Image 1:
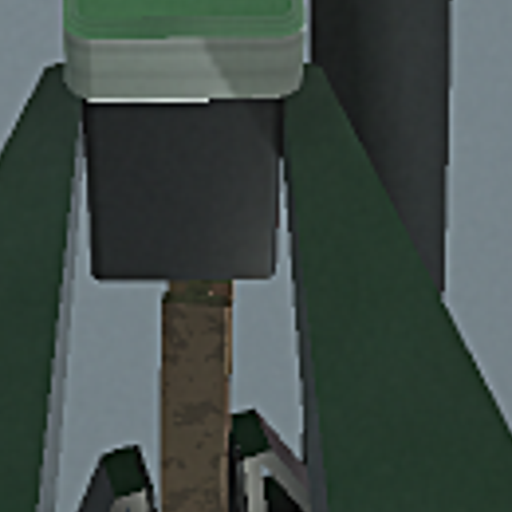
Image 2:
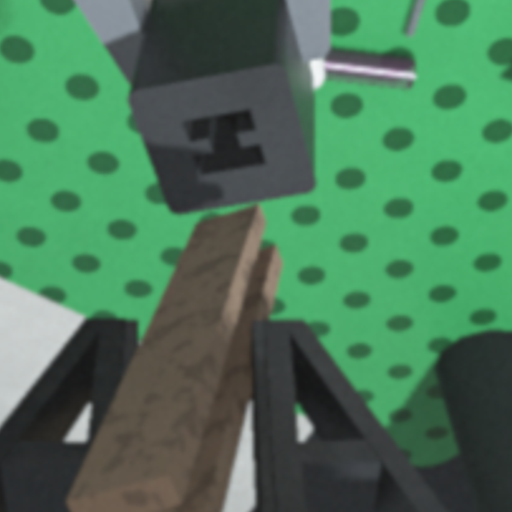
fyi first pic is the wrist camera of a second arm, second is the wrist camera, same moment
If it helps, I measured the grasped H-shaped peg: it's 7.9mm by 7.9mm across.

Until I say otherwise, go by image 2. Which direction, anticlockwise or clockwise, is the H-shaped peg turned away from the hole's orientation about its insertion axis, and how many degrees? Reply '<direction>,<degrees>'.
anticlockwise,9
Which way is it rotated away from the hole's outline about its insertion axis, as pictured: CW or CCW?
CCW
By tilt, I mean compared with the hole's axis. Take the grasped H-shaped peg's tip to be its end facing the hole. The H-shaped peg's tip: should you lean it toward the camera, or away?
toward
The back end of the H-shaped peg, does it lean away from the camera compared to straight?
No
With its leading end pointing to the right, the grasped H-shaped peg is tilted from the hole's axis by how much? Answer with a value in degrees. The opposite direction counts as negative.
7
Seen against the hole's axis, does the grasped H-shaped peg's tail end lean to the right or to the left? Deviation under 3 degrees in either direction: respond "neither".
left
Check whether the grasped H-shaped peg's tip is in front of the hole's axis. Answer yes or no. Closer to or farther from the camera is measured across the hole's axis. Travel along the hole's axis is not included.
no
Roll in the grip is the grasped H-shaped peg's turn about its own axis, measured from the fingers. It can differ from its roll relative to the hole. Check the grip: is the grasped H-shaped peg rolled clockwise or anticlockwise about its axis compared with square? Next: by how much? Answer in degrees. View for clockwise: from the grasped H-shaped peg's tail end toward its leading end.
anticlockwise, 23 degrees
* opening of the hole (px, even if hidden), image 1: [182, 213]
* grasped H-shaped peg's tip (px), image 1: [198, 288]
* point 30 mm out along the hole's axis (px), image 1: [182, 384]
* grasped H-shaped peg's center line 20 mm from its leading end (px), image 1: [195, 429]
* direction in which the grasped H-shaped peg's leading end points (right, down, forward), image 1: [0.01, -0.95, -0.30]
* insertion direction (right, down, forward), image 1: [0.00, -0.82, -0.58]
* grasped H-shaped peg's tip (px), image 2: [239, 243]
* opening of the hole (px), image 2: [224, 144]
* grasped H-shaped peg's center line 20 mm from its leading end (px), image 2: [211, 323]
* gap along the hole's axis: 16 mm
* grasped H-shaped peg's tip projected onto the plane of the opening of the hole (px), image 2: [245, 161]
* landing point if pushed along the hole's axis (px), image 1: [199, 192]
